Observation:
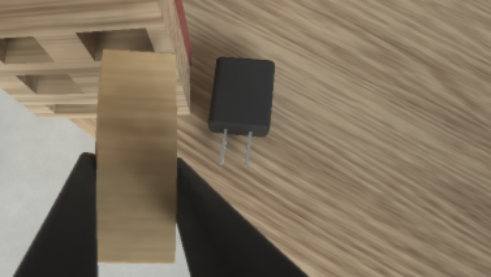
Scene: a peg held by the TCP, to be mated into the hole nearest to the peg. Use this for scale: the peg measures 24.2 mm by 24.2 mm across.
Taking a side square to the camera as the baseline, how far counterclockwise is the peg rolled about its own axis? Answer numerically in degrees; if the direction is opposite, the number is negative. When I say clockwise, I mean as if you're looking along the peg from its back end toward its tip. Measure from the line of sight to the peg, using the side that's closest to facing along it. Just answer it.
-7

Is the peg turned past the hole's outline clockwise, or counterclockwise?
clockwise

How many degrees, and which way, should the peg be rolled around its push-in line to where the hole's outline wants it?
19° counterclockwise.

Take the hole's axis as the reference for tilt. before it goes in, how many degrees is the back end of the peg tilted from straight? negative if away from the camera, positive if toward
-3°

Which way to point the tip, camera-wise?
Away from the camera.

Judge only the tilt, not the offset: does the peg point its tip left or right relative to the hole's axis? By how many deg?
1° left

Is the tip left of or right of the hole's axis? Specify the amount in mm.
6.4 mm right

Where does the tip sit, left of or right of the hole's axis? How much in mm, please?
6.4 mm right

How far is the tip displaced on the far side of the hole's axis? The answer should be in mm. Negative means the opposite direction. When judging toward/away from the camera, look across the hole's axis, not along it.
-2.9
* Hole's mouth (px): (118, 45)
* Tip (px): (135, 63)
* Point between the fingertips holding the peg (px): (130, 167)
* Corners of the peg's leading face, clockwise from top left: (104, 48), (174, 53), (161, 75), (100, 72)
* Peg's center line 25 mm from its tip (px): (133, 132)
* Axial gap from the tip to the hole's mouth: 7.9 mm
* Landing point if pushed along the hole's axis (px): (135, 43)
